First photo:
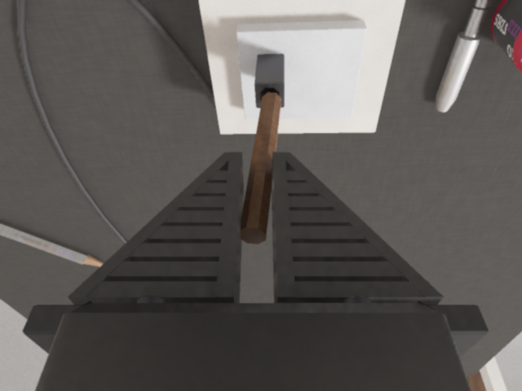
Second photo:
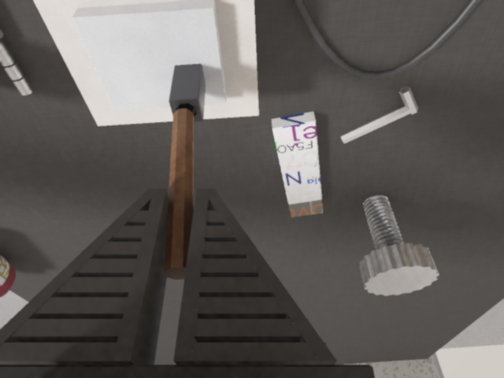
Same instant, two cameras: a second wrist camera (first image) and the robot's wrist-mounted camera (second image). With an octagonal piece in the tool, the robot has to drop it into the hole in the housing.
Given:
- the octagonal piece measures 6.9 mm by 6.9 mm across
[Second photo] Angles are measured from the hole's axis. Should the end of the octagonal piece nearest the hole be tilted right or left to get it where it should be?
right
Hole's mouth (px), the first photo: (269, 96)
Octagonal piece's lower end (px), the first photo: (271, 101)
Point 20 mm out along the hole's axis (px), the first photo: (268, 130)
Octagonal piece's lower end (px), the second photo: (183, 116)
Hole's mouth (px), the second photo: (186, 111)
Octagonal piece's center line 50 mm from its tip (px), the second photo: (180, 239)
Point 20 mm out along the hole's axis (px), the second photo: (182, 151)
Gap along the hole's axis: 3.0 mm
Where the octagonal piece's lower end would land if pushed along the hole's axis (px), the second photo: (184, 111)
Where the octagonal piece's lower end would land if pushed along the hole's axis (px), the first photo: (271, 96)
